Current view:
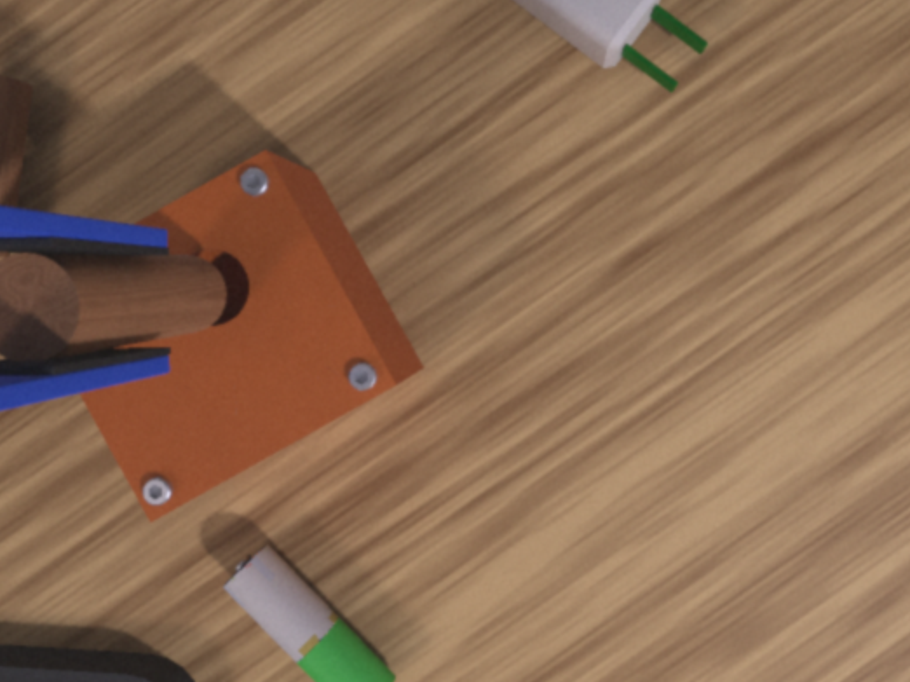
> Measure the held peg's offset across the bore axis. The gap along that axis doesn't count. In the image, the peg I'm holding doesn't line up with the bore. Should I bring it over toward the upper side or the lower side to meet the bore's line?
upper
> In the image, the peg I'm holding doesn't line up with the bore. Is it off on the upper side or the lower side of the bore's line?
lower
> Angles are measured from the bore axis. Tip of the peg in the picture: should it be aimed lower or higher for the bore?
lower
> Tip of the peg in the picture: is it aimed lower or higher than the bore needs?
higher
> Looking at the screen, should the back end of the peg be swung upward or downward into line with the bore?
upward
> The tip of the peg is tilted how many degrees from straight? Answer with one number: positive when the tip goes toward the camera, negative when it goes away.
+2°
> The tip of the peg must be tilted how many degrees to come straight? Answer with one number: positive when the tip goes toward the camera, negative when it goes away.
-2°
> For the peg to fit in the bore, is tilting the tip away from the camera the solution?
Yes
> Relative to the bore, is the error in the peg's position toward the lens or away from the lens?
Away from the lens
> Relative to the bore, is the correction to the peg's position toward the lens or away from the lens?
Toward the lens
